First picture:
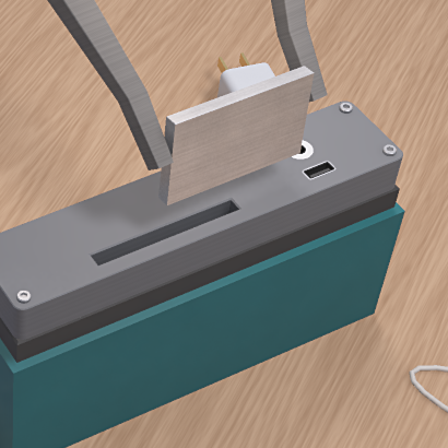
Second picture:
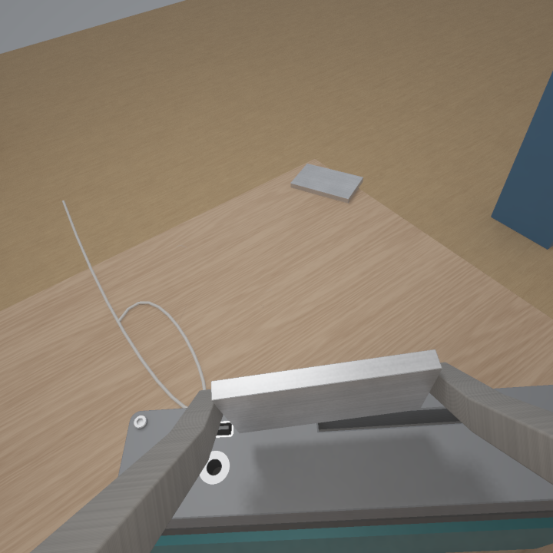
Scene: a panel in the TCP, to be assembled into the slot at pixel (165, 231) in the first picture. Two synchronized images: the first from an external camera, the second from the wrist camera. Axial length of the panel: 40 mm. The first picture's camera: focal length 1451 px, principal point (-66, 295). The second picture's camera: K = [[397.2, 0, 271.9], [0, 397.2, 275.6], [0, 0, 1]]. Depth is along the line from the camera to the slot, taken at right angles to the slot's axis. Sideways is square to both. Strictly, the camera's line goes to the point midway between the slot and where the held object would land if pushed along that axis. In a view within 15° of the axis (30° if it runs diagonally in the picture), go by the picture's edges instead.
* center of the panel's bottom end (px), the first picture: (230, 175)
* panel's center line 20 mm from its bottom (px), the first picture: (235, 135)
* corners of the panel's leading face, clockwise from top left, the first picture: (158, 198), (290, 146), (299, 153), (167, 206)
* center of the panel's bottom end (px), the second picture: (327, 413)
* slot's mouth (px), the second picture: (401, 418)
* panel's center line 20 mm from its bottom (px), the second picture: (325, 396)
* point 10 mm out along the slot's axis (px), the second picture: (405, 408)
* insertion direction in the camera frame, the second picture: [0.09, 0.65, 0.75]
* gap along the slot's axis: 15.7 mm
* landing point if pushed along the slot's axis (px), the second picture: (326, 428)
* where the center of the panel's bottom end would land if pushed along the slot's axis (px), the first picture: (225, 202)
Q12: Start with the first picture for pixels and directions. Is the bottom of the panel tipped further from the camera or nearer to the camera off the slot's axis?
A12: nearer
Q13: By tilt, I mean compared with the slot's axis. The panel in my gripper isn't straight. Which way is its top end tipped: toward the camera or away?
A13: Away from the camera.
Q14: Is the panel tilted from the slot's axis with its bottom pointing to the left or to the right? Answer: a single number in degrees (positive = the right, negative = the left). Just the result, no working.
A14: 1
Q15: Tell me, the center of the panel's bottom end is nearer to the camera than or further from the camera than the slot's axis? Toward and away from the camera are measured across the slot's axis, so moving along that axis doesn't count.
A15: further
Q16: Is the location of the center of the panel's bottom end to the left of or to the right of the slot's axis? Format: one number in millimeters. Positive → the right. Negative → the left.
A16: 22.4
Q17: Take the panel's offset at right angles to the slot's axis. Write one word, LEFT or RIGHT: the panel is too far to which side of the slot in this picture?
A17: RIGHT
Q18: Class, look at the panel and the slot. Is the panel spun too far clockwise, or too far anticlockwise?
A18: anticlockwise
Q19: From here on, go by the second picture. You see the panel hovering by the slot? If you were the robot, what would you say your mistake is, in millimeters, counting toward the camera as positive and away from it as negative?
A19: +13.7 mm
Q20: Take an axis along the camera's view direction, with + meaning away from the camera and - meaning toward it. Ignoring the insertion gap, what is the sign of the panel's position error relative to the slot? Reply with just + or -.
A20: -
